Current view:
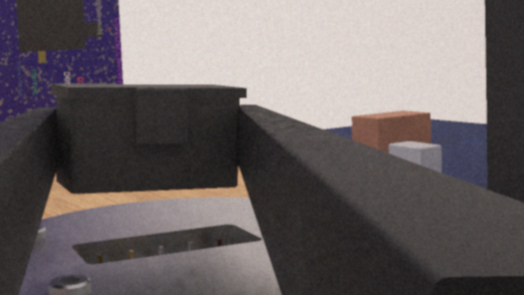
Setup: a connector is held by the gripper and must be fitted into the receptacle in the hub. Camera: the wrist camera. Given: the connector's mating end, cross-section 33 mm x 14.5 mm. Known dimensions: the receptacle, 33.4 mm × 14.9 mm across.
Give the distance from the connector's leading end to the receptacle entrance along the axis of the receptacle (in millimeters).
10.0 mm

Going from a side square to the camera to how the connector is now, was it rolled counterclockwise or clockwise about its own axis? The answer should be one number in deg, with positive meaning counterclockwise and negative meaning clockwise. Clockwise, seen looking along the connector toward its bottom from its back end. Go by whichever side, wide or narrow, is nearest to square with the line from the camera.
18.2

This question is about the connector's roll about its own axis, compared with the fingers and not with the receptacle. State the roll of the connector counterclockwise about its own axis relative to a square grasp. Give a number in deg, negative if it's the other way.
18.1

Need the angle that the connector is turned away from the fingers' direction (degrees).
97.4°

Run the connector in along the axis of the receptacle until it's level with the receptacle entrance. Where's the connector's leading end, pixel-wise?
[149, 235]

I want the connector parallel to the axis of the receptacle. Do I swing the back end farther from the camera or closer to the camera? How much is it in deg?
Closer, 0.8°

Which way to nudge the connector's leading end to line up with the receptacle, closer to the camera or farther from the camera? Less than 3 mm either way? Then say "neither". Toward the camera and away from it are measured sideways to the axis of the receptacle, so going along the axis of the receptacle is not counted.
Closer

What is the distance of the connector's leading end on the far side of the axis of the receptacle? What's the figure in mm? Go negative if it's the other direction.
6.2

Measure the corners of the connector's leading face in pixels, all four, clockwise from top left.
[54, 181], [210, 175], [240, 187], [70, 194]

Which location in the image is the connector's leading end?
[146, 184]

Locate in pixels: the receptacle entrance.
[166, 242]

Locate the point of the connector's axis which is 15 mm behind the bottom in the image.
[147, 107]

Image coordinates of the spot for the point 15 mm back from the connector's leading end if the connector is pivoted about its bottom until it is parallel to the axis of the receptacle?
[142, 107]

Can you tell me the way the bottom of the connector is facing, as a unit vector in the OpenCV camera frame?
[-0.02, 1.00, 0.07]

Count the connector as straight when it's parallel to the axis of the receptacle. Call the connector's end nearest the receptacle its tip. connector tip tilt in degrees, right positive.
-3.9

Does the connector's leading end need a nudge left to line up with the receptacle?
No

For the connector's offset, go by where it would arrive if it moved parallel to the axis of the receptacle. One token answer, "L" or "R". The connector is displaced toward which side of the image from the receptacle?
L
